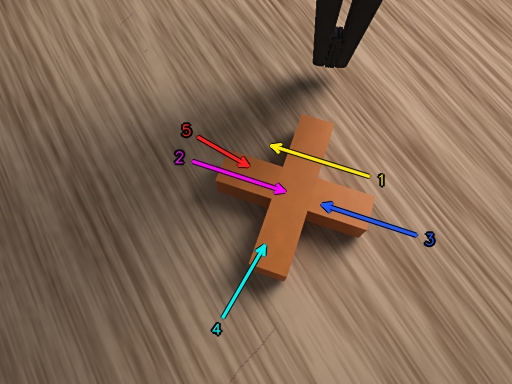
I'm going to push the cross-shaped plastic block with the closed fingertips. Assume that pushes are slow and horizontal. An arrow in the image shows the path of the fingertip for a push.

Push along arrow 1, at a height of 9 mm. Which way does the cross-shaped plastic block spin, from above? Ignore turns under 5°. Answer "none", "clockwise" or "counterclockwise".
counterclockwise
